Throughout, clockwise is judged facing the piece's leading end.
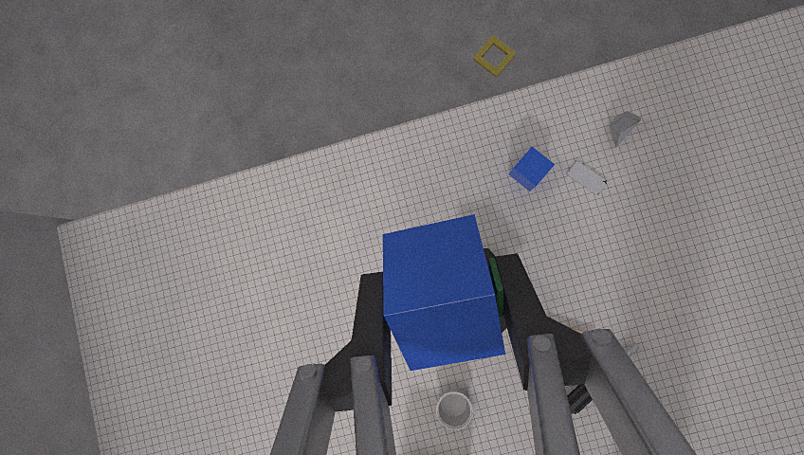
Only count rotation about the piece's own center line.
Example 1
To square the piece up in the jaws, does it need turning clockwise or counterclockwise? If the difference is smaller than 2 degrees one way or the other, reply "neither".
Counterclockwise
